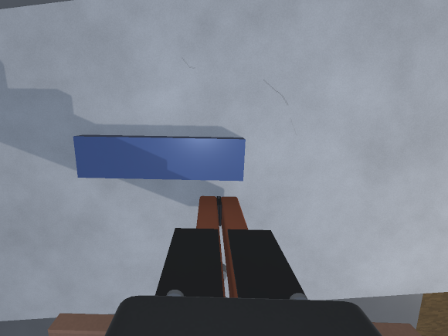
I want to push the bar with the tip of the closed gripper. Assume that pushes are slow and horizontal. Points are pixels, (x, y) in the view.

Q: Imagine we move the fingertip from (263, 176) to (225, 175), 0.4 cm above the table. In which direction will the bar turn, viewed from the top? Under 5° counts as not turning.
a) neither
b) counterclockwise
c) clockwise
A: a
